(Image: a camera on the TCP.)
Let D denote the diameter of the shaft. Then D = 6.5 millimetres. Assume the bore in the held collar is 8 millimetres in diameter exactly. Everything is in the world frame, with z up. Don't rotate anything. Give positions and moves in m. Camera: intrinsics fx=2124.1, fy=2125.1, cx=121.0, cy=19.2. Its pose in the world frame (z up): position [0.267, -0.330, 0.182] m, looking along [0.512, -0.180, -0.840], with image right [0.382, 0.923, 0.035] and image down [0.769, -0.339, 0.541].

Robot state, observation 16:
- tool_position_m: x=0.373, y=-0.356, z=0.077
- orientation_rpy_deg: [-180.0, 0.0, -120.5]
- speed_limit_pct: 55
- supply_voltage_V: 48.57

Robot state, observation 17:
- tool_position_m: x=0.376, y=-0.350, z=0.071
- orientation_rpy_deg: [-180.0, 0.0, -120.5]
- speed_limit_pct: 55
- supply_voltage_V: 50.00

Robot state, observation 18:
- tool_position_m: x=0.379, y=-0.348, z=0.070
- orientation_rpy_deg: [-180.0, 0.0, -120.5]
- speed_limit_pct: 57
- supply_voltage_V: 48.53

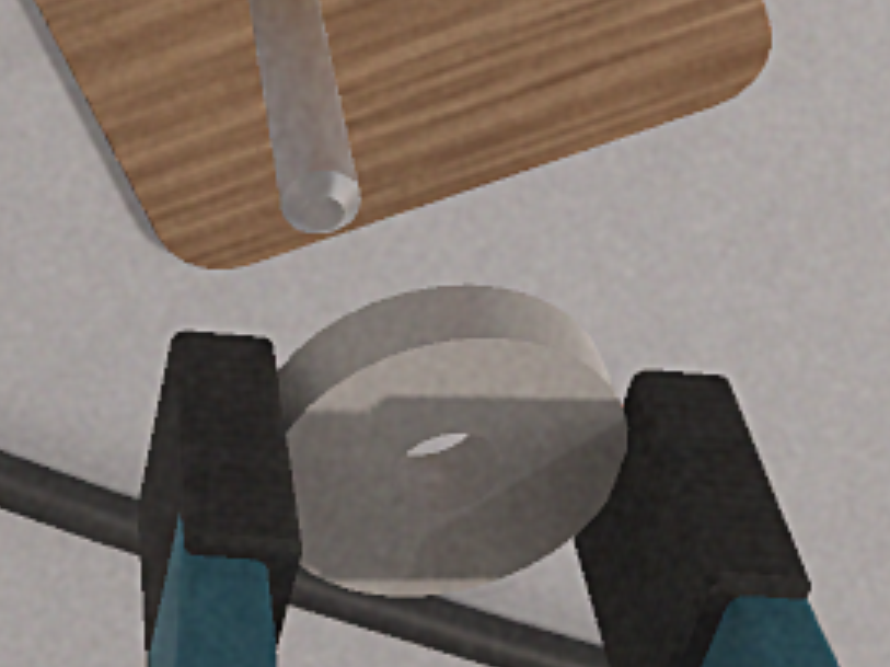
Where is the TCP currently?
x=0.379, y=-0.348, z=0.070
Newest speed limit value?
57%
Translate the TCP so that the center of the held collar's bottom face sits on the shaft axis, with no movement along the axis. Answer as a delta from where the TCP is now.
x=-0.004, y=-0.004, z=0.000
